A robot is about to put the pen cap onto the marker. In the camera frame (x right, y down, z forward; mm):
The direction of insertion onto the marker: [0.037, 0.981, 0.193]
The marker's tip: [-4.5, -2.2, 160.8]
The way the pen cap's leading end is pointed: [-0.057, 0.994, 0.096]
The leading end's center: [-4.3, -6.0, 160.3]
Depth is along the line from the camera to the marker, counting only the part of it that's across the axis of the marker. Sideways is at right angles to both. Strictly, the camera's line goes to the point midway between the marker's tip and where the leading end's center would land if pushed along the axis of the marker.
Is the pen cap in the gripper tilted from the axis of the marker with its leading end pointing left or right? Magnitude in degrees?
Left, 6°
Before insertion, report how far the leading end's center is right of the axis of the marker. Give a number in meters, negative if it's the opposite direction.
0.000
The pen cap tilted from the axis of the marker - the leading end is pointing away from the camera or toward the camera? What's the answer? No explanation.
Toward
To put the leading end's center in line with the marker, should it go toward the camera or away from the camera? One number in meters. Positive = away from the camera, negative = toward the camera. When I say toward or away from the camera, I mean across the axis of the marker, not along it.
0.000
